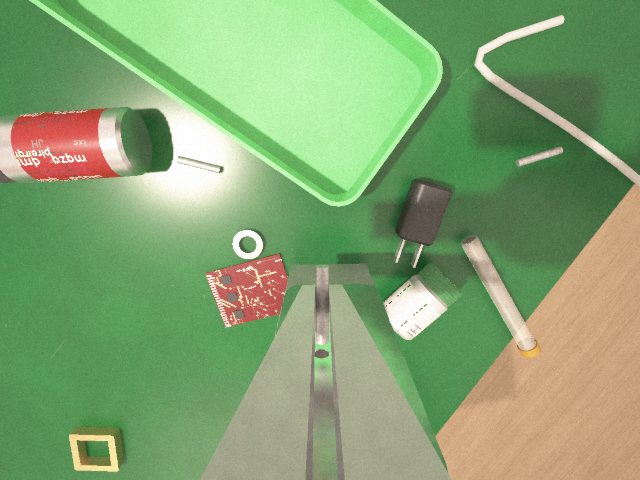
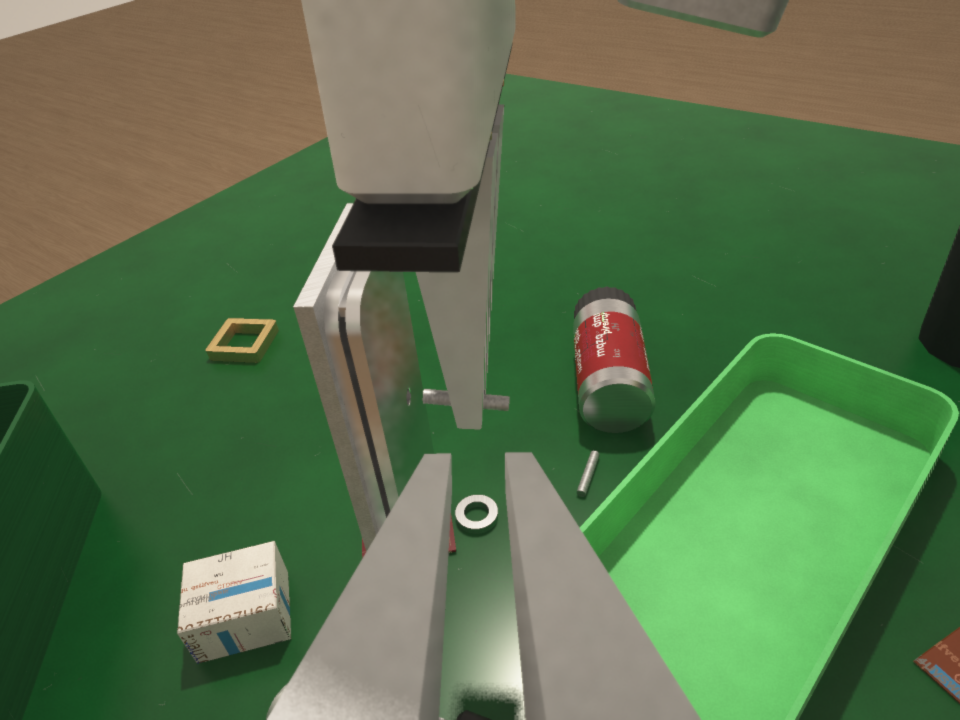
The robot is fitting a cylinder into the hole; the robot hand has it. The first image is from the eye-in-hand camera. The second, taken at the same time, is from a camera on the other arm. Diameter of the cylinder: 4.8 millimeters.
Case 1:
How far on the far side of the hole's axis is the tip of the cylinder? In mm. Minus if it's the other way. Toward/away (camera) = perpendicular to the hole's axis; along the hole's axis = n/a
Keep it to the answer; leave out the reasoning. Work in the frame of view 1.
-0.7

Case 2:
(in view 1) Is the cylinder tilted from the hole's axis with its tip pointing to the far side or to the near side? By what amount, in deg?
5° to the near side

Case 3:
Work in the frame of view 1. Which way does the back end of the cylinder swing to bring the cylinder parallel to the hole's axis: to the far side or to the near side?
Near side

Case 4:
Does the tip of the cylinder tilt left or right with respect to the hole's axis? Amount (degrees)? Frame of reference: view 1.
1° left
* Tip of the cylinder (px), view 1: [322, 341]
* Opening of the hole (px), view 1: [321, 353]
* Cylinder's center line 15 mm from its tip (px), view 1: [322, 302]
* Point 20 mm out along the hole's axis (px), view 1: [320, 303]
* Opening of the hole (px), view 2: [408, 396]
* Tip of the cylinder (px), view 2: [424, 396]
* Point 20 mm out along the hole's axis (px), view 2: [468, 397]
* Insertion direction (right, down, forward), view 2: [-0.99, -0.01, 0.14]
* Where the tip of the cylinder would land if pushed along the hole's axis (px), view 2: [408, 395]
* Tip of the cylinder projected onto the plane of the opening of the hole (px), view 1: [322, 354]

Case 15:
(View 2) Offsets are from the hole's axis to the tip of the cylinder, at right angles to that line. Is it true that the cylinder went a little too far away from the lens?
No

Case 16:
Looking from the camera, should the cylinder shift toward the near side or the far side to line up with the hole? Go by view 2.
Far side

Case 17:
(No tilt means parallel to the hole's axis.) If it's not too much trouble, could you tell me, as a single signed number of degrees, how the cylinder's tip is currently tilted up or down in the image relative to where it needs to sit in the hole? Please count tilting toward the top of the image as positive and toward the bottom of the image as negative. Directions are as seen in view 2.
+4°
